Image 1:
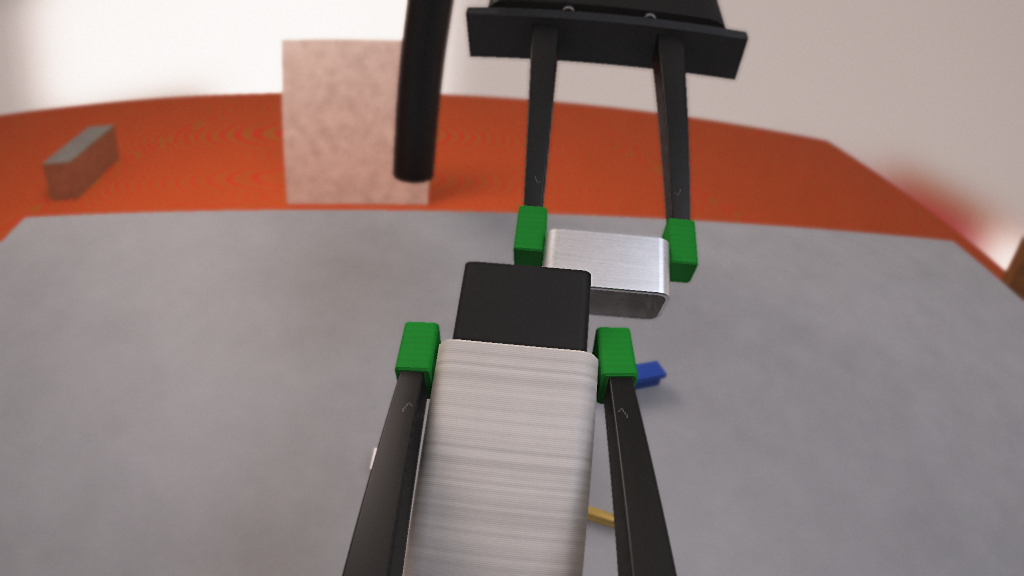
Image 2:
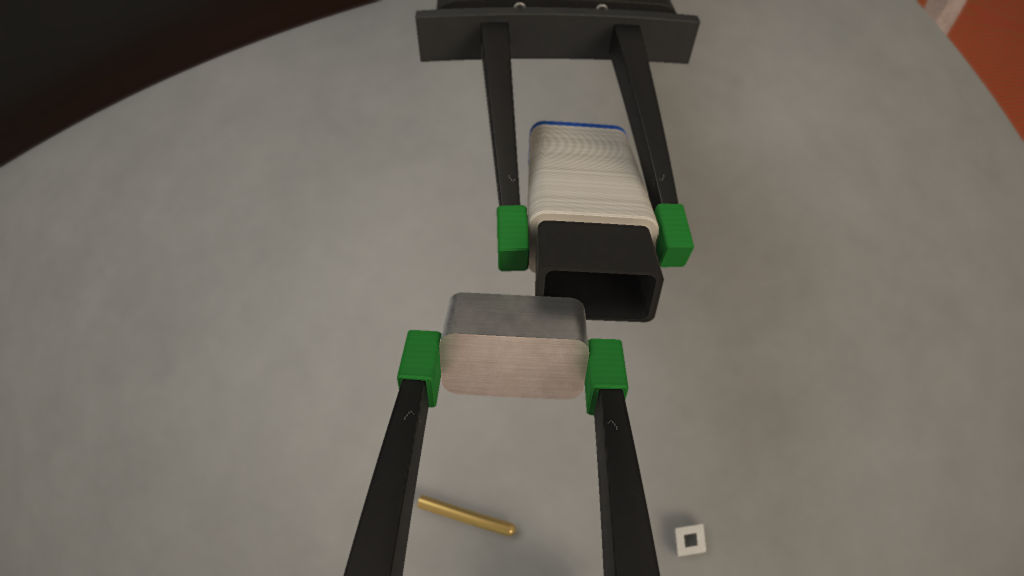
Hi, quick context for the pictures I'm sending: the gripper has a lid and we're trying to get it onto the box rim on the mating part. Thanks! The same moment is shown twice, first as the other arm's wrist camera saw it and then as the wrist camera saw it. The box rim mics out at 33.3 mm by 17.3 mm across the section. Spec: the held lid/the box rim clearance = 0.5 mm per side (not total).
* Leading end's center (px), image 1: (603, 303)
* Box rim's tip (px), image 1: (527, 281)
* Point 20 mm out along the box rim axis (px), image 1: (534, 220)
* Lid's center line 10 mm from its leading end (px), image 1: (604, 272)
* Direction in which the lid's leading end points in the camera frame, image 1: [-0.11, 0.90, -0.41]
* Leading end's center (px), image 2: (515, 325)
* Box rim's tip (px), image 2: (598, 295)
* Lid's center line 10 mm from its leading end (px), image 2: (514, 349)
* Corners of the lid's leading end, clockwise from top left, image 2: (447, 290), (586, 297), (578, 356), (450, 350)
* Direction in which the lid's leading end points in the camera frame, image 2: [0.03, -0.56, 0.83]
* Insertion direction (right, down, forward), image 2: [0.03, -0.61, 0.79]
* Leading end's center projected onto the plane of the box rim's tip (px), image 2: (515, 323)
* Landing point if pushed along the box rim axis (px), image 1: (602, 306)

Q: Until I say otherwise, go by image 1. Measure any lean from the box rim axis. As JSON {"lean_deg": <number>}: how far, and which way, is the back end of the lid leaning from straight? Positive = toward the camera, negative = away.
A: {"lean_deg": 3.3}

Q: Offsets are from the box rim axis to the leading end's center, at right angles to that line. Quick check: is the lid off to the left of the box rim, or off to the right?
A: It's off to the right.

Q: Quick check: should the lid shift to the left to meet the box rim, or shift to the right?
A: It should shift to the left.

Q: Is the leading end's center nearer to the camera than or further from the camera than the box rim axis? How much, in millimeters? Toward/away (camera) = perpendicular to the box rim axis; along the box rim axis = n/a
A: Further, 11.5 mm

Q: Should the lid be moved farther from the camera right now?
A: No

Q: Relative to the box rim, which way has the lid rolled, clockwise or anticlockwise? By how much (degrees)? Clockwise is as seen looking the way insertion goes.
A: 0.0°
